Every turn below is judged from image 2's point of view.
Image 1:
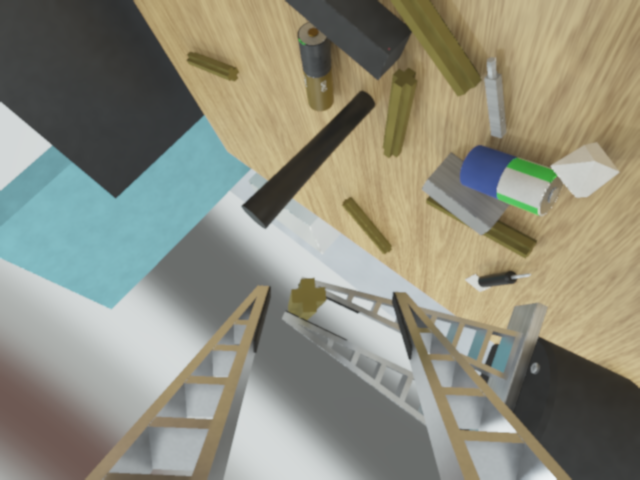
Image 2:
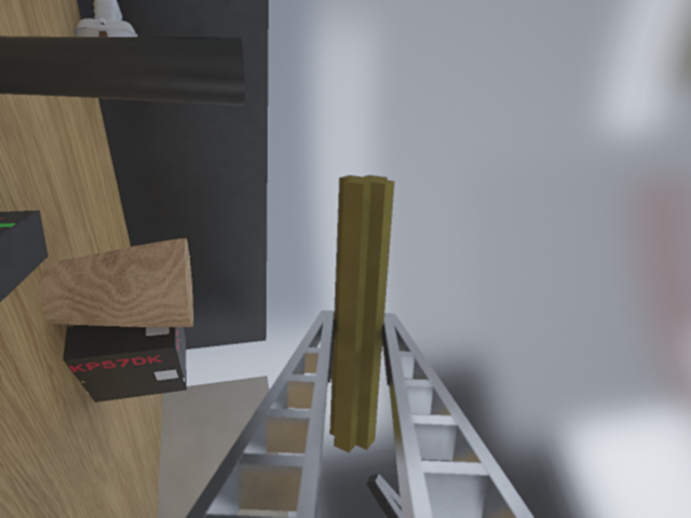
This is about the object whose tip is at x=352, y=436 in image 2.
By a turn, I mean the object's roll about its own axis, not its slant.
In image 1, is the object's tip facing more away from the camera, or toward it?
toward

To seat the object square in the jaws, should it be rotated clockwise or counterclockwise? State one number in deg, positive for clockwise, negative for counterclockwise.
-29.1
